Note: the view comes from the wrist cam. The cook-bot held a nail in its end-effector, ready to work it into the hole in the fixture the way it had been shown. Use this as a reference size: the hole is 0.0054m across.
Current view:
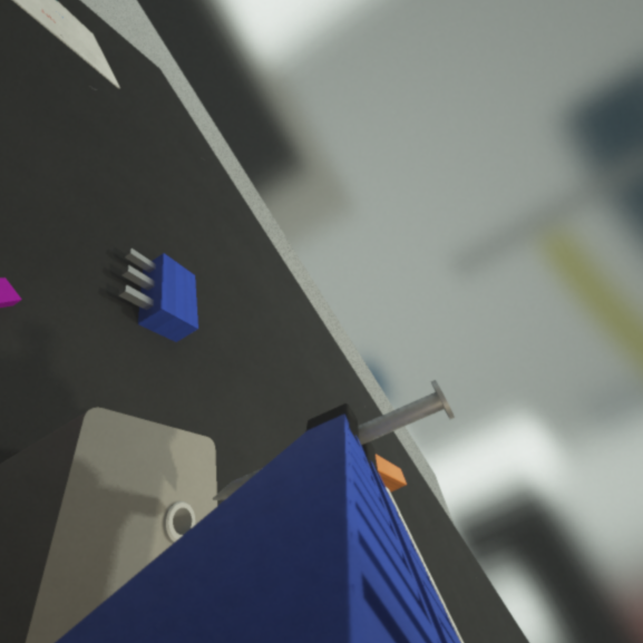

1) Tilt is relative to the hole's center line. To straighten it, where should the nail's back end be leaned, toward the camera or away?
It should be leaned toward the camera.
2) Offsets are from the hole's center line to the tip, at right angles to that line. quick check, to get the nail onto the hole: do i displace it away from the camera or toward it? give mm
toward the camera, 2 mm
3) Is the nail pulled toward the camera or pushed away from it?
pushed
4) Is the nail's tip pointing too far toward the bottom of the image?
No
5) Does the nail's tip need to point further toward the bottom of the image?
Yes
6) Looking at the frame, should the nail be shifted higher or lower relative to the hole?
Lower
